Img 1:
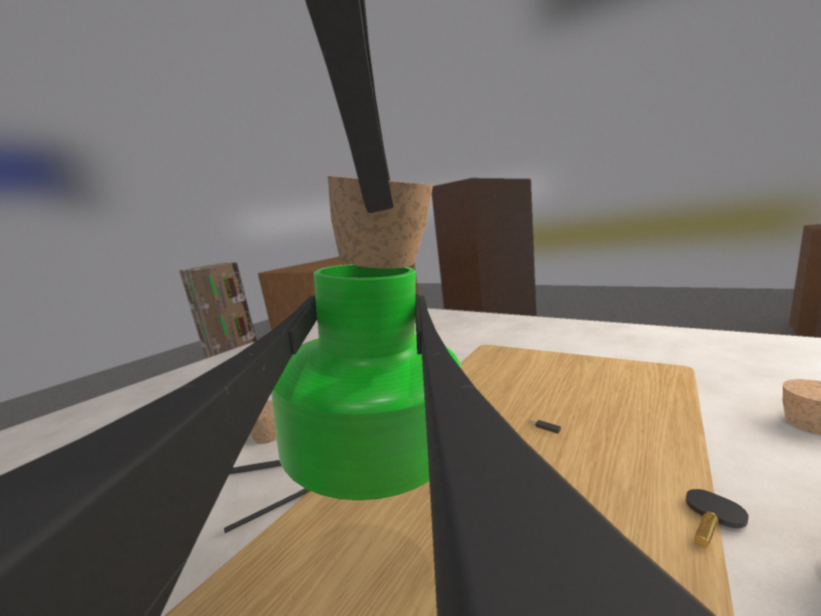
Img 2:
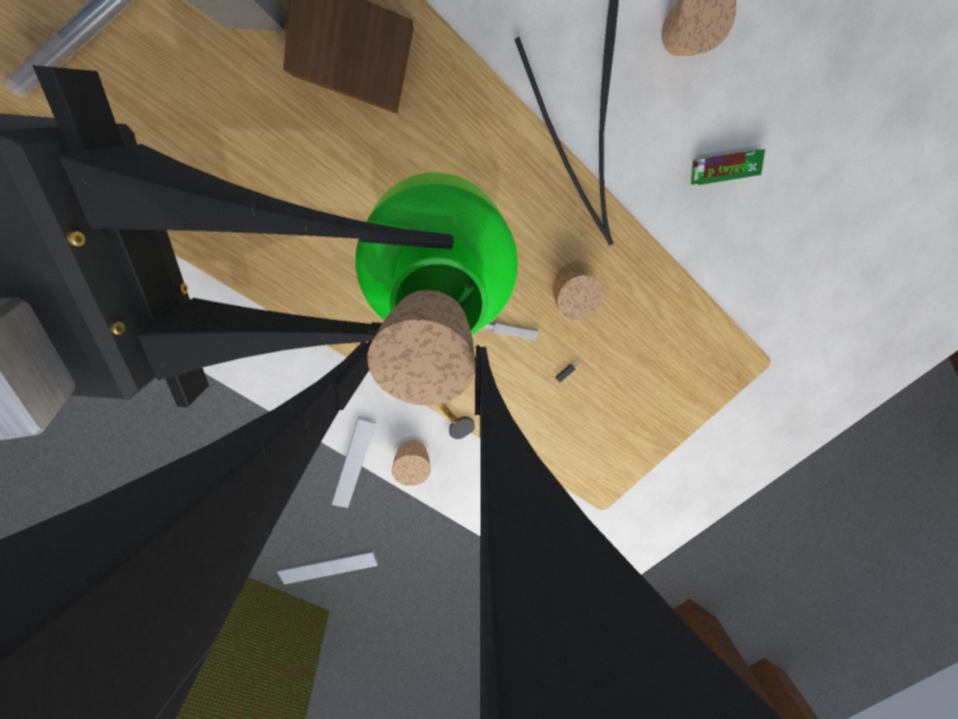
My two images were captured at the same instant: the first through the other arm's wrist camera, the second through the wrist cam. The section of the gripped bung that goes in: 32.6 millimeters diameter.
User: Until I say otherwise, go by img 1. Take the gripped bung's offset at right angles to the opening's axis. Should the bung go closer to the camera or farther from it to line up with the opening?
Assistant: Farther
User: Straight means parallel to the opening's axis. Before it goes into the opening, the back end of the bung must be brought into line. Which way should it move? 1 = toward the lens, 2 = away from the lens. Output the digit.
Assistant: 2
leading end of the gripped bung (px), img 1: (377, 258)
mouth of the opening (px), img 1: (365, 270)
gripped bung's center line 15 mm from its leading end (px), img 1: (379, 215)
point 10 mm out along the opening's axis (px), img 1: (364, 242)
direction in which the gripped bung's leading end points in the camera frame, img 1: [-0.08, 0.93, 0.35]
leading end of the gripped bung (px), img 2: (430, 322)
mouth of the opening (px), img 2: (439, 306)
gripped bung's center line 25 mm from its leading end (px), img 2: (422, 363)
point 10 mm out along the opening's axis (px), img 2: (439, 318)
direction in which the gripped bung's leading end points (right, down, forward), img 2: [0.01, -0.60, 0.80]
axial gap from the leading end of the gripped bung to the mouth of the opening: 4.6 mm
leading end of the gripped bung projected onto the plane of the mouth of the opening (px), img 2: (430, 317)
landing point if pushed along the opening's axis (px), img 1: (377, 271)
